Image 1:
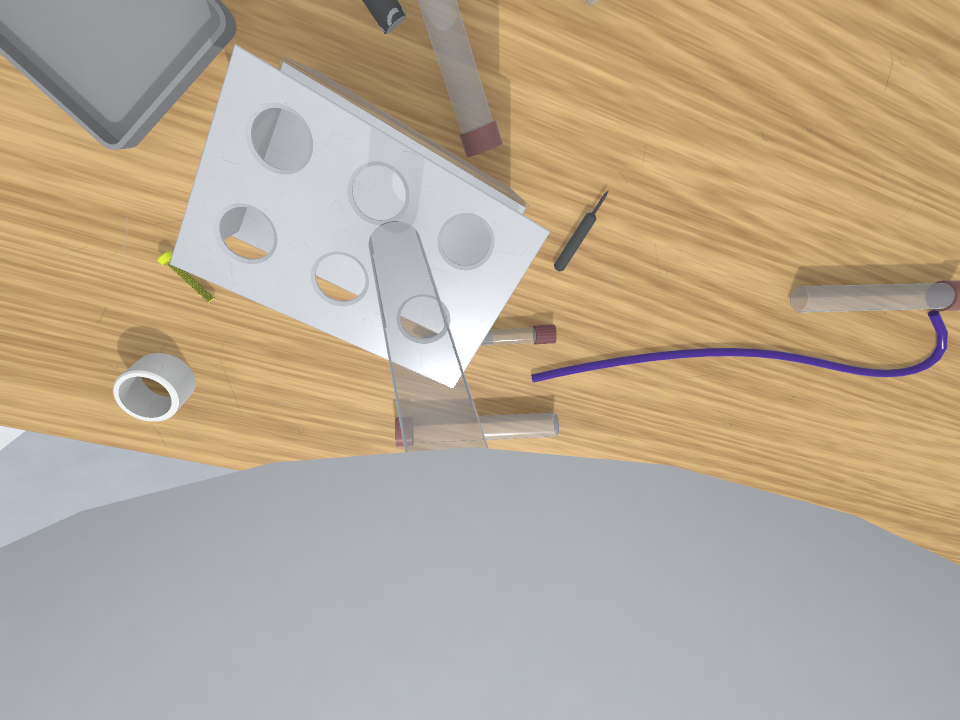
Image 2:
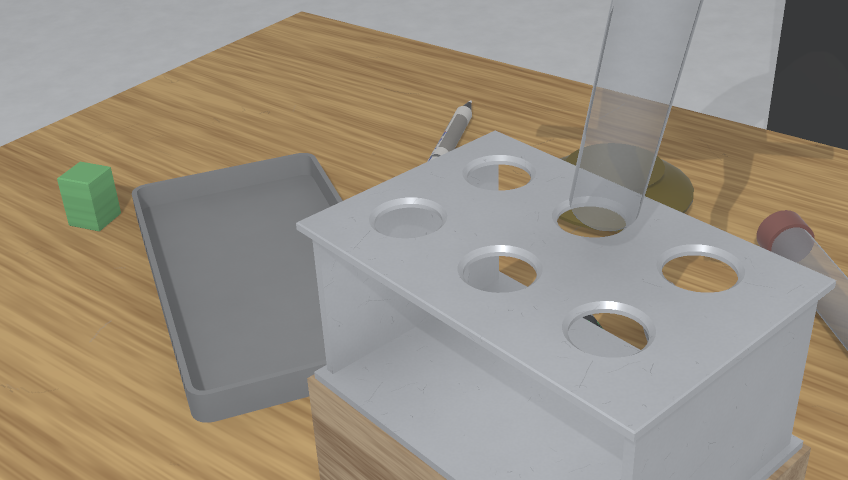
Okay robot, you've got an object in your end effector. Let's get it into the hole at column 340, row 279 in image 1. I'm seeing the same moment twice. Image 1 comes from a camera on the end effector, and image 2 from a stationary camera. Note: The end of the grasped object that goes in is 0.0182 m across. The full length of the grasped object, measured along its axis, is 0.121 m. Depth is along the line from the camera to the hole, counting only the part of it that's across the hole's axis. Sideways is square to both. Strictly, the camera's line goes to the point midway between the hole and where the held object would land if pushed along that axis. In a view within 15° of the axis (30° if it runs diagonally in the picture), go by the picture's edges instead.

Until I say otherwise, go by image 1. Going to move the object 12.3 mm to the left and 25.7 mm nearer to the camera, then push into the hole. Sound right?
Not yet. That move goes the wrong way. Swing the object's tail end 17° to the left and 11° nearer to the camera, pivoting on its tip. Move the object 12.3 mm to the left and 25.7 mm further from the camera. Then guide it straight in.
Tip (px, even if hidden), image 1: (394, 243)
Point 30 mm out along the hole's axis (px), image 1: (324, 307)
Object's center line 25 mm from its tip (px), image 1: (405, 285)
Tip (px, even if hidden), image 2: (604, 205)
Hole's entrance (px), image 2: (499, 268)
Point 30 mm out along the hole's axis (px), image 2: (499, 165)
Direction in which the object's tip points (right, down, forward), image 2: [-0.03, 0.60, 0.80]
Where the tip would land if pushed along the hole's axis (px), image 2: (601, 246)
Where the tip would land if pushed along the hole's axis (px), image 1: (397, 235)
